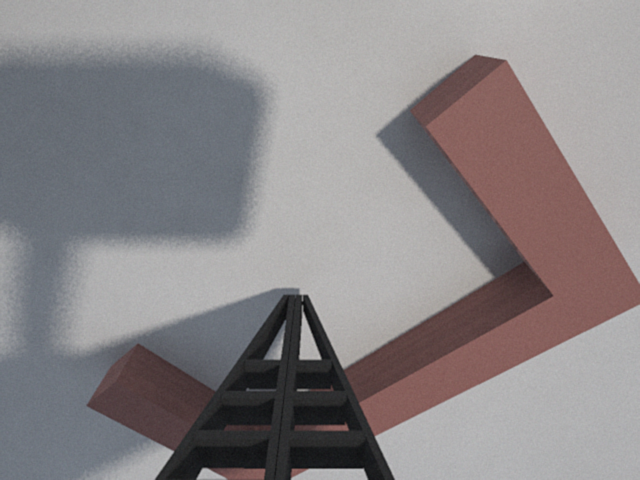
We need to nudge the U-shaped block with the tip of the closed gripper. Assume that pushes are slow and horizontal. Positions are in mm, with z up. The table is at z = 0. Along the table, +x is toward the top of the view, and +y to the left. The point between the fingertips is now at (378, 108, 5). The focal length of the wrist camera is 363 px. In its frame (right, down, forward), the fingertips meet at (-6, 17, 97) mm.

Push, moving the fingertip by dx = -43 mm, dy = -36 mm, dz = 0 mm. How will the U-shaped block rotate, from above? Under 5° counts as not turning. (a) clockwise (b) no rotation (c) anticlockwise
b

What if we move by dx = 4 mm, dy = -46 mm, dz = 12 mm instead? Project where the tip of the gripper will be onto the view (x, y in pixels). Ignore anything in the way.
(490, 326)

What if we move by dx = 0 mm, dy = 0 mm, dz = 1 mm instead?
(296, 304)
